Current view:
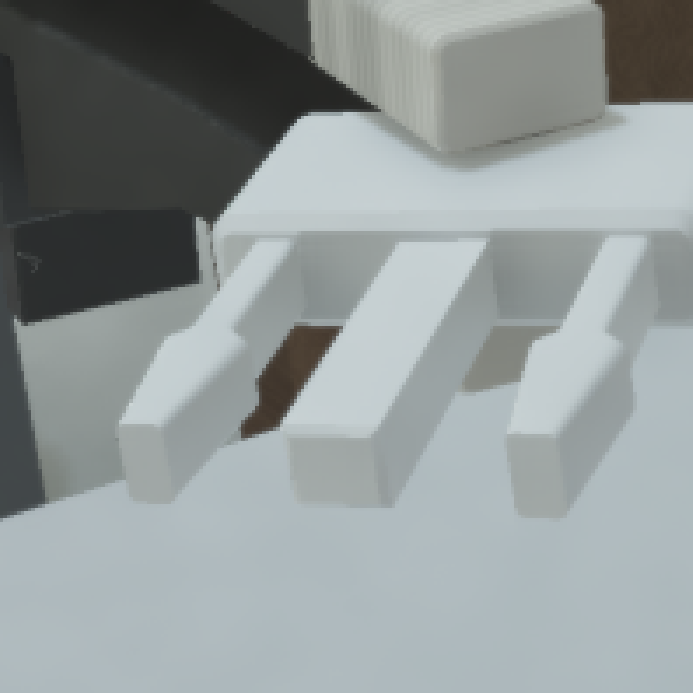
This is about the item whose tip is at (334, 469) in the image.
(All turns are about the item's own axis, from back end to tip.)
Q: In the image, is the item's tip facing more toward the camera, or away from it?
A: Toward
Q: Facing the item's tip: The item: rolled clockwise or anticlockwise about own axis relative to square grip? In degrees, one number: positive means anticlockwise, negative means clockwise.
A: 5
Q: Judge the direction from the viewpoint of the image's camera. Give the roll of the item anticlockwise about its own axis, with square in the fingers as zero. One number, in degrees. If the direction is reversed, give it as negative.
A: 5
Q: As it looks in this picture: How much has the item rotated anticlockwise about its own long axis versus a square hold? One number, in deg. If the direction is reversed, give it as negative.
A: 5
